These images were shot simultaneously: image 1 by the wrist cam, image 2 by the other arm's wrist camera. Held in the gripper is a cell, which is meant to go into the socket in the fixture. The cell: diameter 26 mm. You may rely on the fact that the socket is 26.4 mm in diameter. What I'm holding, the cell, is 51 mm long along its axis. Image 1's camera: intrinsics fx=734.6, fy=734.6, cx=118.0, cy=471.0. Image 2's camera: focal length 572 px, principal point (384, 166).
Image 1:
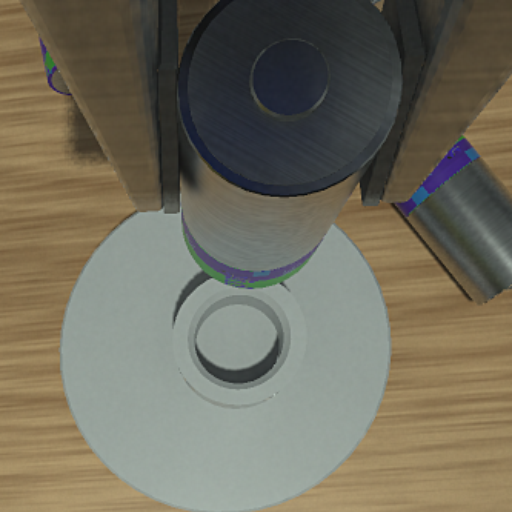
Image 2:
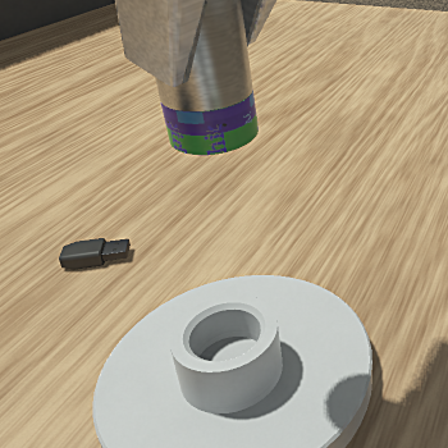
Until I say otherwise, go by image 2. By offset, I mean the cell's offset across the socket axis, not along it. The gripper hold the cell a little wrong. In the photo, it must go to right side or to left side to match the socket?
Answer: Left side
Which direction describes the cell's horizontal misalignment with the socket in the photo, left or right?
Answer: Right
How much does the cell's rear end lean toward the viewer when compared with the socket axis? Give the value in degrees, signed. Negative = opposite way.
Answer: 1
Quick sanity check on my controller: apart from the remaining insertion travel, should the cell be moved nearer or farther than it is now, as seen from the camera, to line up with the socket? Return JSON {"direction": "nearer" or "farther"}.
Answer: {"direction": "farther"}
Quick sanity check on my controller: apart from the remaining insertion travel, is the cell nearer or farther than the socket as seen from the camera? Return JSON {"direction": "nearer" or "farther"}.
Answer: {"direction": "nearer"}
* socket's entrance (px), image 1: (238, 338)
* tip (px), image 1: (252, 218)
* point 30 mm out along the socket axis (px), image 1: (243, 320)
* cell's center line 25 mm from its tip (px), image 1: (266, 165)
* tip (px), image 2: (214, 134)
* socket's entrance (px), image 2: (224, 330)
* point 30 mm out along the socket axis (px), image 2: (212, 267)
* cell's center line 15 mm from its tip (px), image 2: (206, 88)
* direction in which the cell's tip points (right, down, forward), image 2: [0.01, 0.86, 0.51]
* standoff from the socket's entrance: 83.2 mm
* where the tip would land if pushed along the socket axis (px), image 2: (247, 336)
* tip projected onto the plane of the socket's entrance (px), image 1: (237, 305)
